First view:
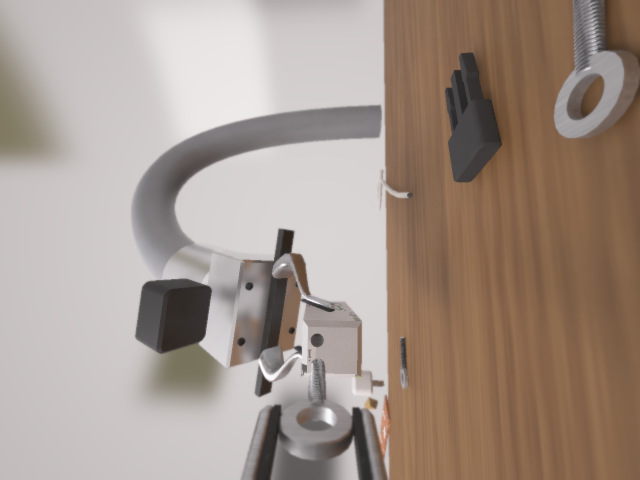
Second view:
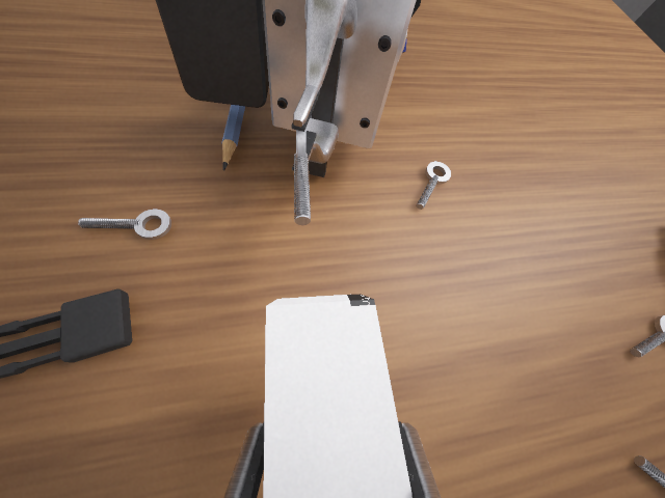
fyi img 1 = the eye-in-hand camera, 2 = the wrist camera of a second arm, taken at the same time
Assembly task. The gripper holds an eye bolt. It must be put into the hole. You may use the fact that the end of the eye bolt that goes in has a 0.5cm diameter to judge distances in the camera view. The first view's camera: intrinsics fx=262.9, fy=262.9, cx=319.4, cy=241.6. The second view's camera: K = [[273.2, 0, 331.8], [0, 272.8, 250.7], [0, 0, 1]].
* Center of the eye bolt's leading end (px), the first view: [317, 365]
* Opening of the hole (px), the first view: [317, 340]
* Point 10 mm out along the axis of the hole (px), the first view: [317, 347]
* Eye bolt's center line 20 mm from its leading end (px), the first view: [317, 395]
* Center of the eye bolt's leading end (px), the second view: [302, 221]
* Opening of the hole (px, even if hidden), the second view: [302, 303]
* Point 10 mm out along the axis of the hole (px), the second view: [300, 267]
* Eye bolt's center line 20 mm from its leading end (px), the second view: [301, 171]
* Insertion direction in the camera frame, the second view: [0.11, 0.86, -0.50]
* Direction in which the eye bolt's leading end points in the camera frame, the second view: [0.07, 0.88, -0.48]
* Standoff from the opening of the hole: 25.3 mm
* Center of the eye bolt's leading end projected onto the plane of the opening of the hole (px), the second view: [308, 302]
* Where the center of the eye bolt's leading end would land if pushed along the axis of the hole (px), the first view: [316, 343]

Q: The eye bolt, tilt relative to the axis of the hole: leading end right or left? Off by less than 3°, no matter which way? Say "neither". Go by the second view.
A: neither

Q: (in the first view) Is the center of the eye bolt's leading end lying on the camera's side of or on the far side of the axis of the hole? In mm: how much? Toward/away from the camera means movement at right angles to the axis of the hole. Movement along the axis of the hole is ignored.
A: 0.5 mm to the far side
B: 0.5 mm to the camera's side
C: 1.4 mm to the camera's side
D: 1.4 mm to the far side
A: D

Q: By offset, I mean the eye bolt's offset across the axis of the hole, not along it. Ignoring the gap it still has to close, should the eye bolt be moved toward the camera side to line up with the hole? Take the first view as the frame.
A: Yes

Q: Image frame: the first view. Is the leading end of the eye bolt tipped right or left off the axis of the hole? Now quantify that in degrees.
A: 2° right

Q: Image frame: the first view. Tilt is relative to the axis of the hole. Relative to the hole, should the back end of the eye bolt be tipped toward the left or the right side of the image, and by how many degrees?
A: Toward the right side, 2 degrees
